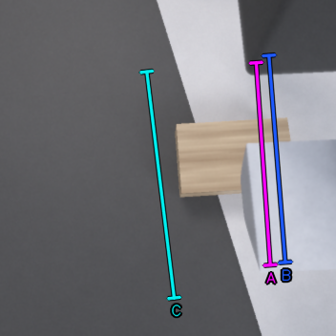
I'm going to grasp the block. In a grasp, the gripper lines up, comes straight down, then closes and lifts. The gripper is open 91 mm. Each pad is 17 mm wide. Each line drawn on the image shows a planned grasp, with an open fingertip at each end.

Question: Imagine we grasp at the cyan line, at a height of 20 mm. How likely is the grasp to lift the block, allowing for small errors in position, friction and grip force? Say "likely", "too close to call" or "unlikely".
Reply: unlikely
